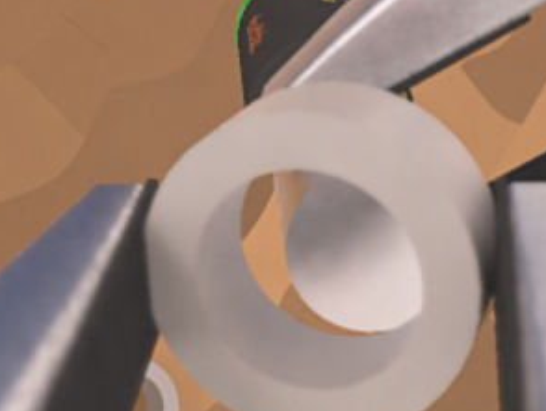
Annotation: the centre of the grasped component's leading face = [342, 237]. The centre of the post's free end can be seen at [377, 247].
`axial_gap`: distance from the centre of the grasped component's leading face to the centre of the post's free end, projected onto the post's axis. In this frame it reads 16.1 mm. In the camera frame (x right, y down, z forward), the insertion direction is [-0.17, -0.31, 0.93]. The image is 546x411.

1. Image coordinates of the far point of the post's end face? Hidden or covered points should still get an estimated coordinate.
[402, 326]
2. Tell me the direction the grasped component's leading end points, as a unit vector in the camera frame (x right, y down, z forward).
[0.20, -0.31, 0.93]
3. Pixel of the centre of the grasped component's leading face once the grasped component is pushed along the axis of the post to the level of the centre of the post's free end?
[330, 193]
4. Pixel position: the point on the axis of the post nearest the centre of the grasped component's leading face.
[394, 295]
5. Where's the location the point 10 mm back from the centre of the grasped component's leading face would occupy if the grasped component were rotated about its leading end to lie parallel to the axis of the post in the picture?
[352, 269]
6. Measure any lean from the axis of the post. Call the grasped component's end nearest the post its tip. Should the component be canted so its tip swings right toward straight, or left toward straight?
Left
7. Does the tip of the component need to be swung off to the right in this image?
No.
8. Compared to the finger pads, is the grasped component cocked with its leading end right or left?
Right
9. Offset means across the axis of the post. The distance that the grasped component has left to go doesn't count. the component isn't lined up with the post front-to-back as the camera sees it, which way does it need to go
back, away from the camera
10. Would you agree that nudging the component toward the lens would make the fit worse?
Yes
